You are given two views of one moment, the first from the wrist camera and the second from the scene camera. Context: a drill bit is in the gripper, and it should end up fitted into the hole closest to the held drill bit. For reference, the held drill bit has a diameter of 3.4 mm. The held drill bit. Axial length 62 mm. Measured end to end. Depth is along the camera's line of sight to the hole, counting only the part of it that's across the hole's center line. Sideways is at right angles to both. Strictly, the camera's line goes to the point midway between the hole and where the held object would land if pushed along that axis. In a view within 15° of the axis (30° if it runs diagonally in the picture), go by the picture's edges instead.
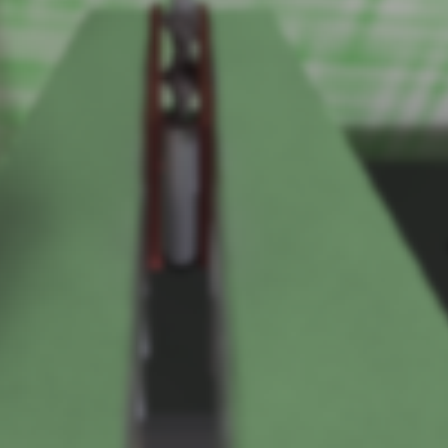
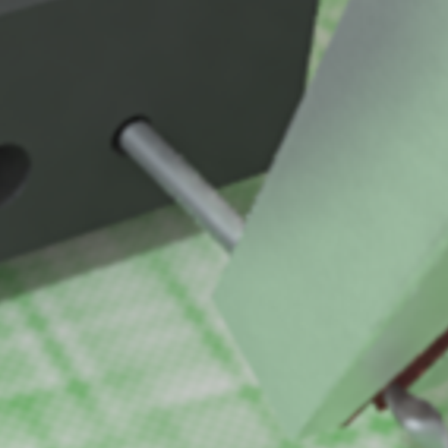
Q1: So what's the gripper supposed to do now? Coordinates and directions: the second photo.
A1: It's lined up and straight, so slide it straight in.
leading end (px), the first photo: (179, 252)
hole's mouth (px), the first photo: (180, 251)
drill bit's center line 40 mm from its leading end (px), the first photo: (179, 36)
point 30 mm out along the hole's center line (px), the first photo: (181, 99)
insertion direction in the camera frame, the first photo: [0.02, 0.68, 0.73]
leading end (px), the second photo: (133, 134)
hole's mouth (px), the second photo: (131, 135)
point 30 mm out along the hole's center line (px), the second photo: (316, 319)
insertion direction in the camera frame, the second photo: [-0.44, -0.50, 0.75]
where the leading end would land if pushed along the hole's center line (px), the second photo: (132, 133)
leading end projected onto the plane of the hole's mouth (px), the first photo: (179, 253)
